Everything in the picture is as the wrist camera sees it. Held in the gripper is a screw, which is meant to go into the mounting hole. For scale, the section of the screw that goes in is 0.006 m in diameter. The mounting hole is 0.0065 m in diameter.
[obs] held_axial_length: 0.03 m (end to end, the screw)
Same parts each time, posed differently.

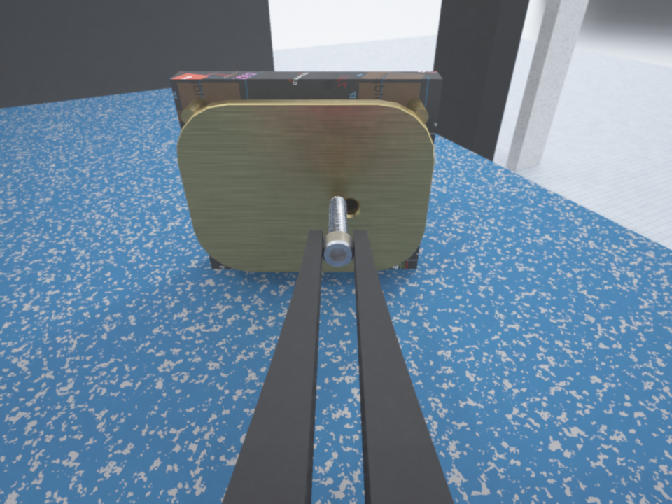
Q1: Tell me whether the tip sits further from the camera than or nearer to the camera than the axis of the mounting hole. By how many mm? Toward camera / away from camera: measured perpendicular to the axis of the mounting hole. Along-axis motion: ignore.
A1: Nearer, 2.5 mm
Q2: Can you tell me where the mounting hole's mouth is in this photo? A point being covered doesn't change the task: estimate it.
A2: (349, 207)
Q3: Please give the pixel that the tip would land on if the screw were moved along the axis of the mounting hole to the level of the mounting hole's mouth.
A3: (338, 201)
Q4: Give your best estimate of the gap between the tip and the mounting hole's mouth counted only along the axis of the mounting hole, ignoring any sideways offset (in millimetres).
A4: 1.1 mm

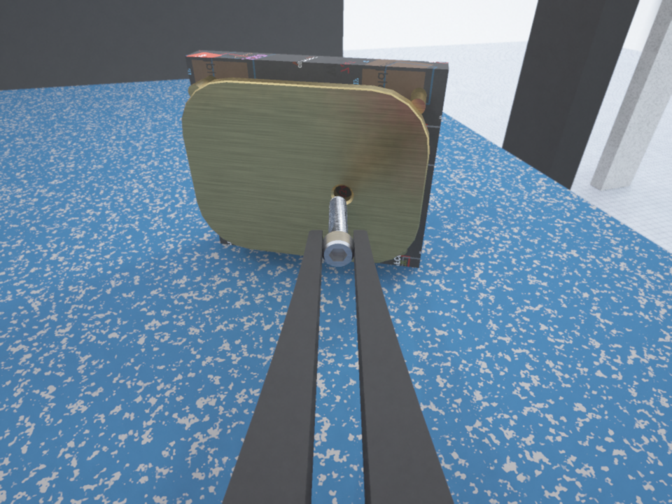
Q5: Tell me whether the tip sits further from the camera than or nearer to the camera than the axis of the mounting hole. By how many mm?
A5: Further, 1.9 mm
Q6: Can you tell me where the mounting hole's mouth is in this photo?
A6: (342, 194)
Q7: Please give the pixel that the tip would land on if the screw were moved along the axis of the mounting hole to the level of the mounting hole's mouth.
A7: (339, 198)
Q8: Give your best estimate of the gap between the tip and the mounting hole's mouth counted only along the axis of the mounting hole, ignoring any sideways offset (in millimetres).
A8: 3.3 mm

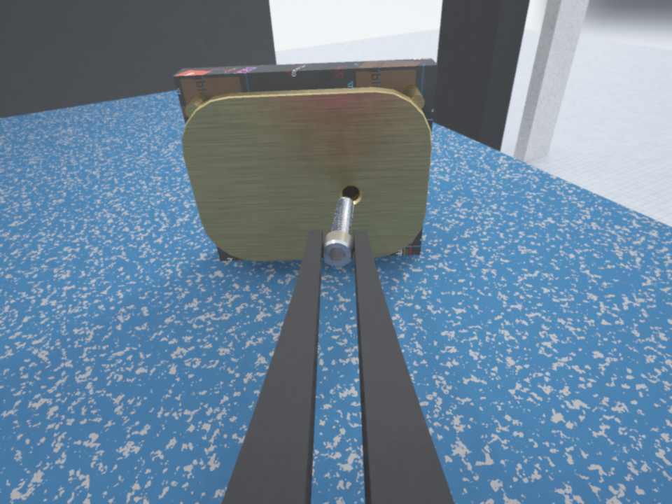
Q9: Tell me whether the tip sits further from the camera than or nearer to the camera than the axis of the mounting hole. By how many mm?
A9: Nearer, 0.4 mm
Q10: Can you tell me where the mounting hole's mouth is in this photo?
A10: (350, 194)
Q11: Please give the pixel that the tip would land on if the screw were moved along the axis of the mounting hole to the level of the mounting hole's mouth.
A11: (345, 194)
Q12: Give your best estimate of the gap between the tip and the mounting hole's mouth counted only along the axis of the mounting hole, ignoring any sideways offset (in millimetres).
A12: 7.3 mm

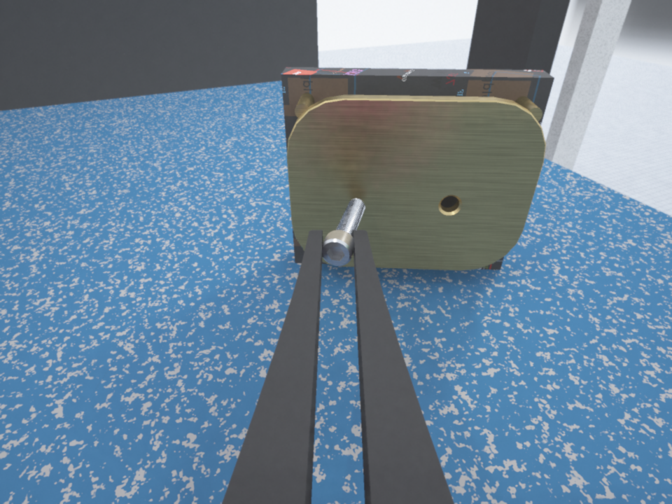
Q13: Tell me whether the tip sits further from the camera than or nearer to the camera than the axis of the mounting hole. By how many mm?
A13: Nearer, 8.2 mm
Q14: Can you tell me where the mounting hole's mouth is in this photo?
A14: (450, 205)
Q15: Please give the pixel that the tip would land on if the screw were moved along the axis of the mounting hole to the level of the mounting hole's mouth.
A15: (357, 200)
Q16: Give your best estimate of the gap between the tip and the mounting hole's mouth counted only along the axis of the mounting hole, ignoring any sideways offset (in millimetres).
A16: 4.1 mm

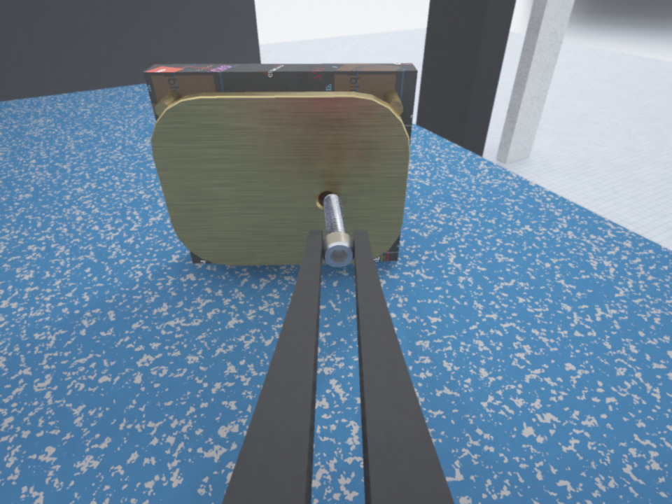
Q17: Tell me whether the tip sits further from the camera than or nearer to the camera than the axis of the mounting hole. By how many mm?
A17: Nearer, 1.5 mm
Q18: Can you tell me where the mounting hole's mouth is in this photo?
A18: (327, 200)
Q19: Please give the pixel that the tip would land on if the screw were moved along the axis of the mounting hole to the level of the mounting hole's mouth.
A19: (332, 196)
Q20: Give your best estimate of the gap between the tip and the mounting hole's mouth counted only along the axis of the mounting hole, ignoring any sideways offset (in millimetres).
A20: 3.1 mm
